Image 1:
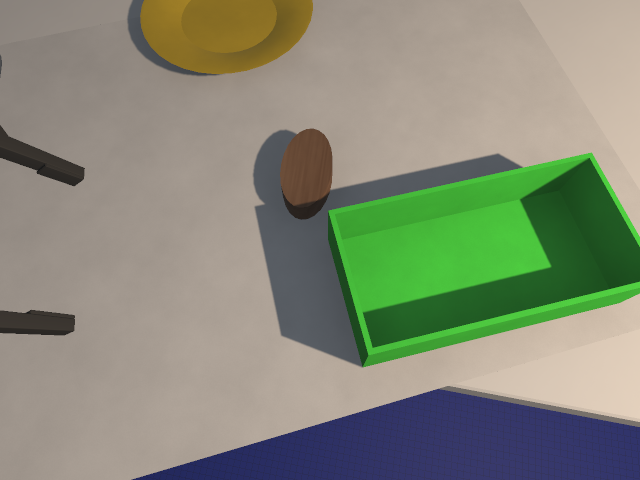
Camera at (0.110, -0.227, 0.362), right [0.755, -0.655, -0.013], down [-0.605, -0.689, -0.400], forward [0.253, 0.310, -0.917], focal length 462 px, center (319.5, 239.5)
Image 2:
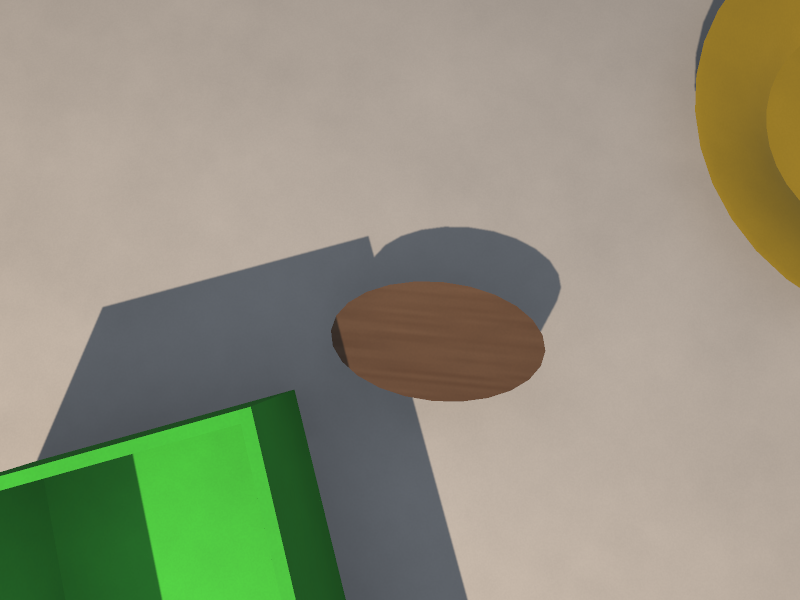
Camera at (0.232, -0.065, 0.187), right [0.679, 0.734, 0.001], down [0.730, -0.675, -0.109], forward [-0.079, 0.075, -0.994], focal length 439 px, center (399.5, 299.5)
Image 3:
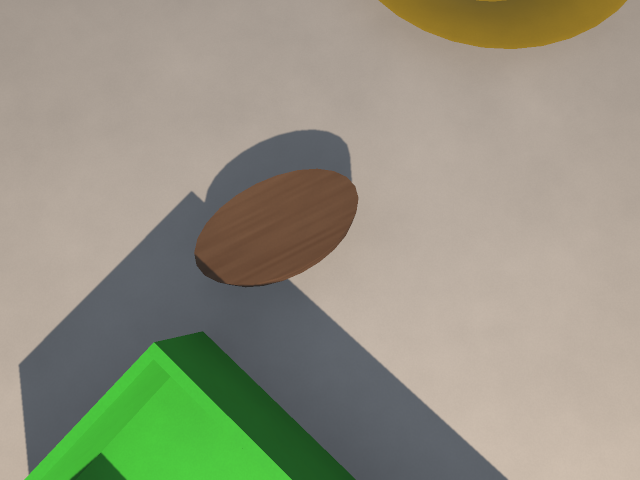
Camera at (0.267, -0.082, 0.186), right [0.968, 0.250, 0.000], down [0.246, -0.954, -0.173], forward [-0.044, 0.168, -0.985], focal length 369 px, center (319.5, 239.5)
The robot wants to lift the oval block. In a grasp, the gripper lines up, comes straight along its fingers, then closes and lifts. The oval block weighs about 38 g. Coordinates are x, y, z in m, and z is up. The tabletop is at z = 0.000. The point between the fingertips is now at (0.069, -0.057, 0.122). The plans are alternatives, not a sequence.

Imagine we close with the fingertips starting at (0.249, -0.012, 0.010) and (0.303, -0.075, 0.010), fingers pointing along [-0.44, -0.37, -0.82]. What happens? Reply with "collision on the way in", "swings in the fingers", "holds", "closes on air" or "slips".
slips

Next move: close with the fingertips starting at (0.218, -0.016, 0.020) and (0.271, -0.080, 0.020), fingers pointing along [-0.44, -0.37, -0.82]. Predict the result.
It's held firmly, and lifts cleanly.

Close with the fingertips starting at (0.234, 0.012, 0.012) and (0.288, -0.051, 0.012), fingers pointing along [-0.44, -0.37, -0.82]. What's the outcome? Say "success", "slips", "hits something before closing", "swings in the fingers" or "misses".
slips

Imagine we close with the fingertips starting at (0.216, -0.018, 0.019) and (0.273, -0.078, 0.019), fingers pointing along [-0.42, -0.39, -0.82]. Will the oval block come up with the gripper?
Yes

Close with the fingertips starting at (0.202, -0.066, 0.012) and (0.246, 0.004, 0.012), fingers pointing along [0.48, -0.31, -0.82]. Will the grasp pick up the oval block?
No.

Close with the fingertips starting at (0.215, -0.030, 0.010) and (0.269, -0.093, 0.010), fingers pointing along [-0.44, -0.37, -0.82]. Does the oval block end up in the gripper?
Yes.

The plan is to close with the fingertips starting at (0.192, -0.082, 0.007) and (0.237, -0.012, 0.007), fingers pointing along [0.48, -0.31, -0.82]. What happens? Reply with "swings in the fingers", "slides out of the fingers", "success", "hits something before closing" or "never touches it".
slides out of the fingers

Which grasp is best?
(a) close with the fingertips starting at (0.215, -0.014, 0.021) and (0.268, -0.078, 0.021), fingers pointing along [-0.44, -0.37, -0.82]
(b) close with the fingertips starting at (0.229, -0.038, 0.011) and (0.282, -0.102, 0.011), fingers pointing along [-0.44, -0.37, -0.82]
(a)

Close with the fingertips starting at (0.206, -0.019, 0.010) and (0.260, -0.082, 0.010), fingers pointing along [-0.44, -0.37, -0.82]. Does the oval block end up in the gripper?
Yes

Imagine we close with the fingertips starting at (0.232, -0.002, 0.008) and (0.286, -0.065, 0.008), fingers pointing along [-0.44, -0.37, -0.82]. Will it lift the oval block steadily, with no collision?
Yes.
